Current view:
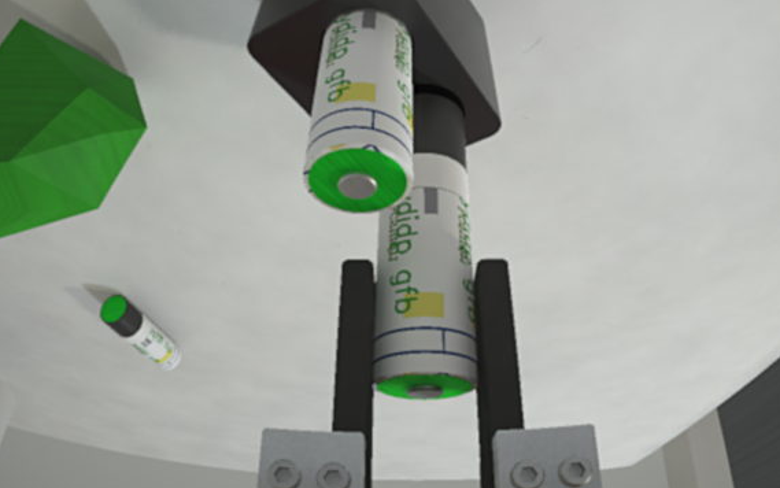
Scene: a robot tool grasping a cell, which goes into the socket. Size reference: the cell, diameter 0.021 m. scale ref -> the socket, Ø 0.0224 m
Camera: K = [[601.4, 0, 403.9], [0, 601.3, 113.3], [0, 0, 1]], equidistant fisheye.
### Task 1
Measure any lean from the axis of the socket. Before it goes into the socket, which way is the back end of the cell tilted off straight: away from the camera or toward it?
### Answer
The back end is tilted 5° away from the camera.

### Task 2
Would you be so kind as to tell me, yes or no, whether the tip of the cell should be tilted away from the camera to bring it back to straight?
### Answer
Yes
